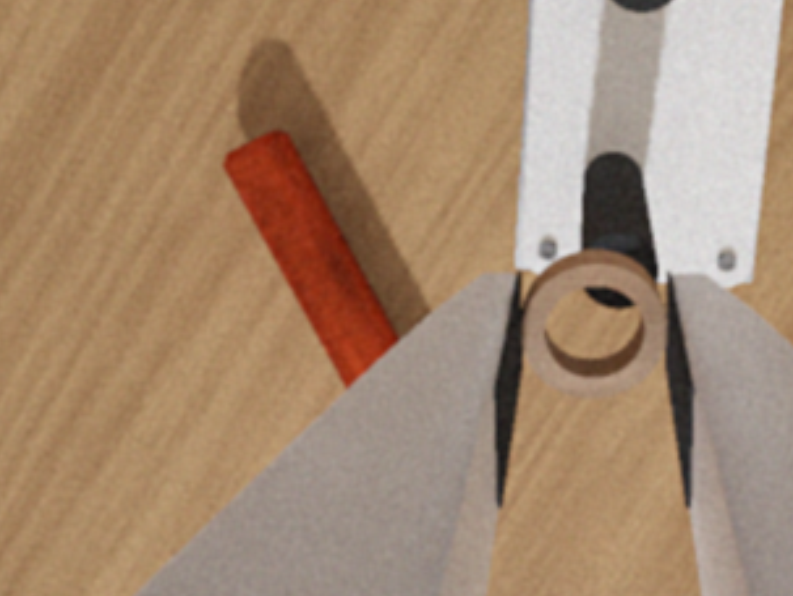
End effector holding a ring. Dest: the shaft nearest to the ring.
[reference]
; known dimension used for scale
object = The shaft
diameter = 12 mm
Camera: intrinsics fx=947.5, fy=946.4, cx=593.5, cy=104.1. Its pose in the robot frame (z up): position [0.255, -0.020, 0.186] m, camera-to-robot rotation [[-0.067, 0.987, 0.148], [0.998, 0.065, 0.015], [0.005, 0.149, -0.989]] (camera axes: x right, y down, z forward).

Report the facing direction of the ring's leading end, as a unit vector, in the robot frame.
[-0.07, -0.07, -0.99]
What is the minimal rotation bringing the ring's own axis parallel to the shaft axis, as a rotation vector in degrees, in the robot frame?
[4, 0, 0]
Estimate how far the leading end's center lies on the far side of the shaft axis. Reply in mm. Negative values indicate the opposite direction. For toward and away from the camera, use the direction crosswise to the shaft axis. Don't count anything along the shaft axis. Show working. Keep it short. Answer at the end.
Leading end at [592, 314], shaft at [619, 271]
Gap along the axis ≈ 5.0 mm
Pushed straight on, it lands at [592, 299]
Its miss has a component of 27.5 px to the far side
Scale that way ≈ 6.3 px/mm
Offset = 27.5 / 6.3 = 4.4 mm
Answer: 4.4
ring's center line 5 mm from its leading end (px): [594, 330]
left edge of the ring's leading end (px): [521, 318]
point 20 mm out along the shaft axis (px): [623, 333]
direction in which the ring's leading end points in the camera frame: [-0.07, -0.23, 0.97]
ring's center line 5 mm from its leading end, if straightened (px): [592, 330]
